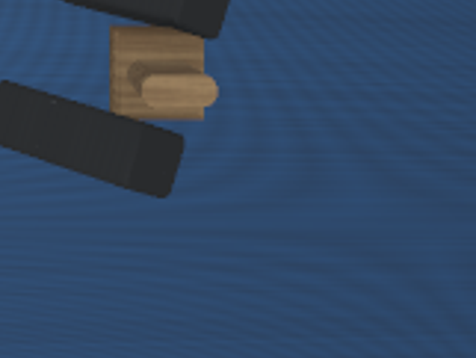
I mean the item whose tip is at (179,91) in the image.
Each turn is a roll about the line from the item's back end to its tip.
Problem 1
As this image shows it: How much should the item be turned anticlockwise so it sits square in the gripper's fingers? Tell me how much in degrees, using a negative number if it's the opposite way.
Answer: -18
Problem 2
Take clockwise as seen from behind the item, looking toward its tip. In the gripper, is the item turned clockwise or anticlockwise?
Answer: Clockwise
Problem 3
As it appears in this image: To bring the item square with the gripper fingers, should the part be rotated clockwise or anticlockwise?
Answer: Clockwise
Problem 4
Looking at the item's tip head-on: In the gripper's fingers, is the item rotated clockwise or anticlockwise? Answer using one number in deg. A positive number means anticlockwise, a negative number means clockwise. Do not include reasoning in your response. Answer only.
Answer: 18
